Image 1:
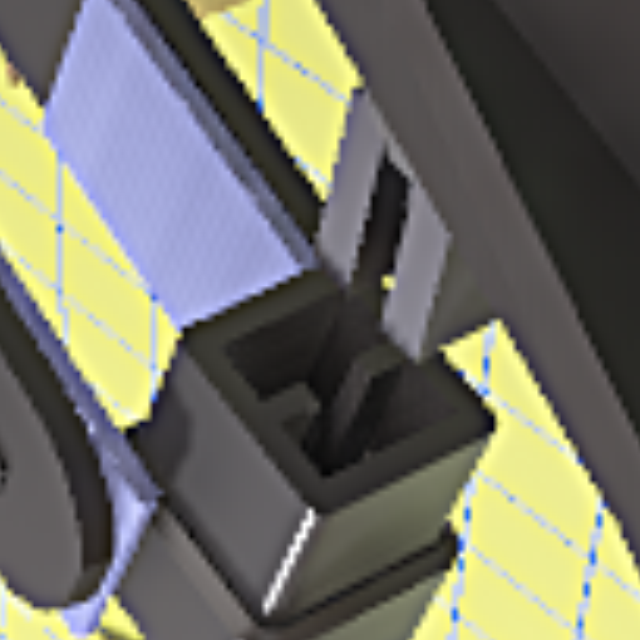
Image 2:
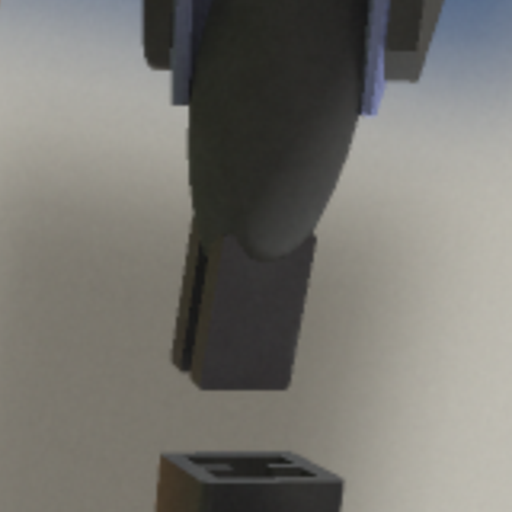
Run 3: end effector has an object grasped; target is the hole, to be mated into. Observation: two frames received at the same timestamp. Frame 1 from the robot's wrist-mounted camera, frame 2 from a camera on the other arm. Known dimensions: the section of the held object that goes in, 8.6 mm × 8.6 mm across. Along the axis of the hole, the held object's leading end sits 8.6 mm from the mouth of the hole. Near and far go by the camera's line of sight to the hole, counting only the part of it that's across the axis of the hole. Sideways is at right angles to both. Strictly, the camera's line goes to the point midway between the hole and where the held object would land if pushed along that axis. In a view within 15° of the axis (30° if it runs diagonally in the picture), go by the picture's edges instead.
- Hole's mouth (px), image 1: (337, 379)
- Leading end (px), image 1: (421, 284)
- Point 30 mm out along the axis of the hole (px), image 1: (486, 61)
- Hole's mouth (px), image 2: (249, 466)
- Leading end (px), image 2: (227, 377)
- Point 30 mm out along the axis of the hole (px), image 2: (283, 144)
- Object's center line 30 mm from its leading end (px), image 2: (283, 46)
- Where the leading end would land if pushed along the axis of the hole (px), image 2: (219, 465)
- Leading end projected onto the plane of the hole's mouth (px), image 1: (381, 368)
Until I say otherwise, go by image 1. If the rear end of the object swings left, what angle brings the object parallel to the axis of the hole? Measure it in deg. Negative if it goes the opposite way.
-7
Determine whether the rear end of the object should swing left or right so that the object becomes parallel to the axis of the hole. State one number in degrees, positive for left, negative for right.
-7
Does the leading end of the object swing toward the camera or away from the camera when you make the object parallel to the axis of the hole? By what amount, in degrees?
Away, 3°
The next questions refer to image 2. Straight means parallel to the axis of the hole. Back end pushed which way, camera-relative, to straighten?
Away from the camera.
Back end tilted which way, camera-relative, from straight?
Toward the camera.
